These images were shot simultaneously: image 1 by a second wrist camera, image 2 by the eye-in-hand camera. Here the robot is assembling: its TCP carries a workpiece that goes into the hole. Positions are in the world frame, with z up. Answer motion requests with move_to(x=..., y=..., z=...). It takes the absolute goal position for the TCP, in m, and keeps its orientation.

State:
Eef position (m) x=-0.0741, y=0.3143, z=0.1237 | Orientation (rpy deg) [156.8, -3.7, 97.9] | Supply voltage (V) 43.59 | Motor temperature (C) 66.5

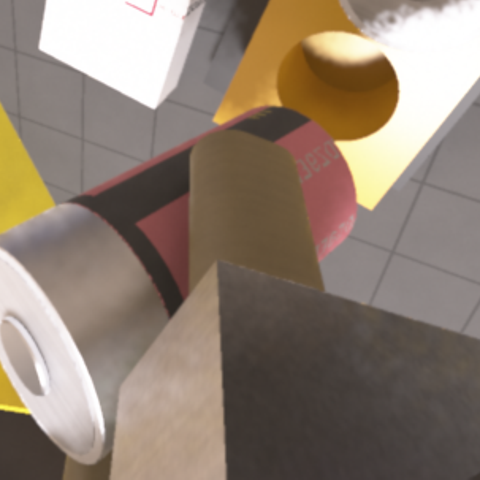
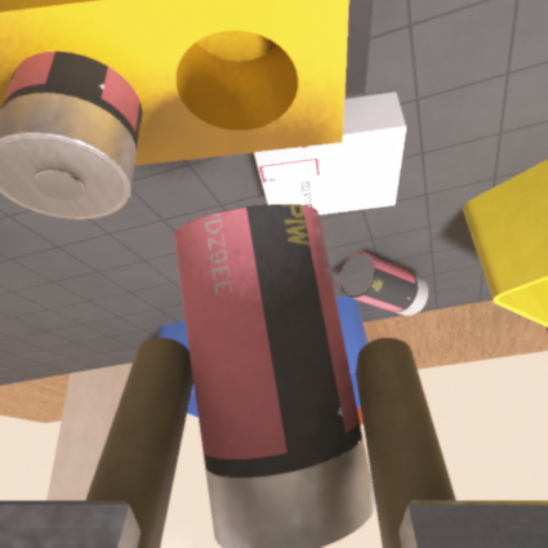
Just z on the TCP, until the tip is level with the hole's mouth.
move_to(x=-0.0741, y=0.3143, z=0.0795)
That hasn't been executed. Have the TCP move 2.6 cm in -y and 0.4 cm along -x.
move_to(x=-0.0781, y=0.2883, z=0.1237)
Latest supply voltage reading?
43.59 V
